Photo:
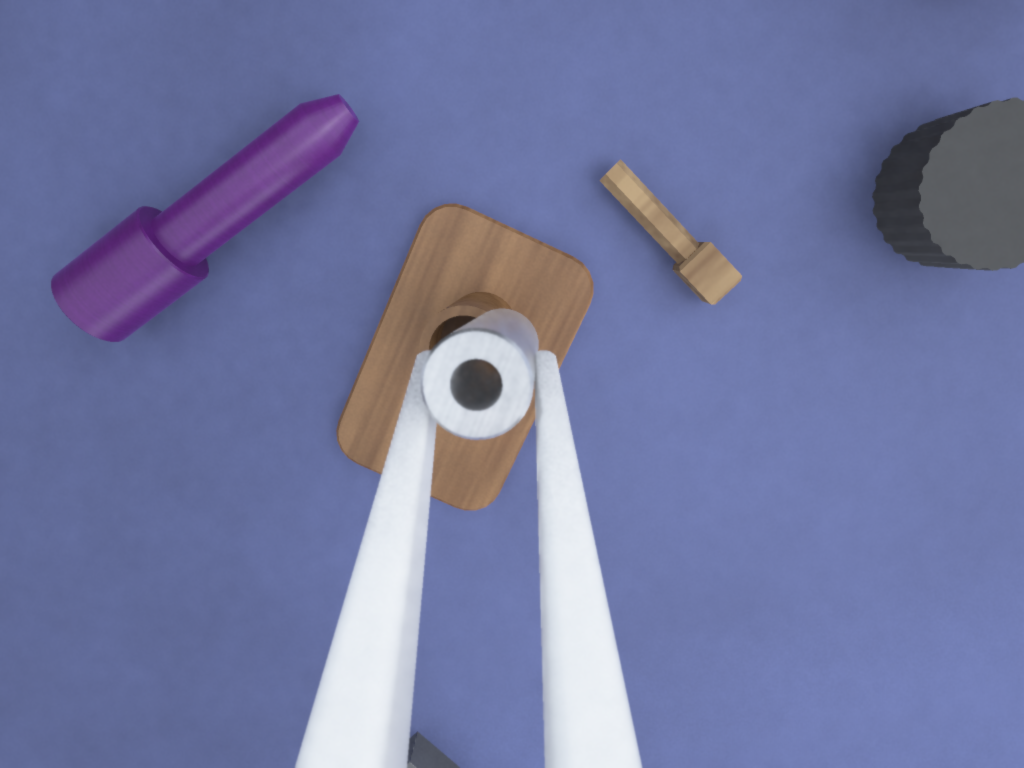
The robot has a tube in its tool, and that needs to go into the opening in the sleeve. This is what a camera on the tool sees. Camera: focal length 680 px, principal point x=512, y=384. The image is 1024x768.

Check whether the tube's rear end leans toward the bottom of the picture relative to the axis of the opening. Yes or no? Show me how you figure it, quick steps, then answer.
Tip at x=502, y=344
50 mm back along its center line: x=481, y=377
If it were straight, that would be at x=483, y=392
The difference has a component of 14.9 px toward the top of the picture
At about 6.39 px/mm, that's 14.9 / 6.39 = 2.3 mm
Its rear end leans asin(2.3 / 50) = 3° that way, so its tip points toward the bottom of the picture
Answer: No

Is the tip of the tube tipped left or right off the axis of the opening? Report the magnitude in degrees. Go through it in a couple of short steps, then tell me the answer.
Tip at x=502, y=344
50 mm back along its center line: x=481, y=377
If it were straight, that would be at x=483, y=392
The difference has a component of 1.8 px left
At about 6.51 px/mm, that's 1.8 / 6.51 = 0.3 mm
Its rear end leans asin(0.3 / 50) = 0° that way
Answer: 0°

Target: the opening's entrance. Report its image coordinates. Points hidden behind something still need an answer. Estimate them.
x=464, y=350

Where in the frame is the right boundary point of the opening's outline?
x=499, y=351

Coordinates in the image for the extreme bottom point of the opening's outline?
x=464, y=385

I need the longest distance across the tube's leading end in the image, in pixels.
72 px

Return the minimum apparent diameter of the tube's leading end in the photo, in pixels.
71 px

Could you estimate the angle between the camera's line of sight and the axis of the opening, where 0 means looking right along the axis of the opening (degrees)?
11°

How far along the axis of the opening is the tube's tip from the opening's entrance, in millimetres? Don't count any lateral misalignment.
Hard to tell when looking along the axis: roughly 1 to 18 mm. A look from the side would help.

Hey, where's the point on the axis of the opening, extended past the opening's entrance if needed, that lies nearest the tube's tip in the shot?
x=462, y=353

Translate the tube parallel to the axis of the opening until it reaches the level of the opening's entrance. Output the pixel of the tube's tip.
x=503, y=342

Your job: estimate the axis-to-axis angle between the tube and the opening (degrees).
3°
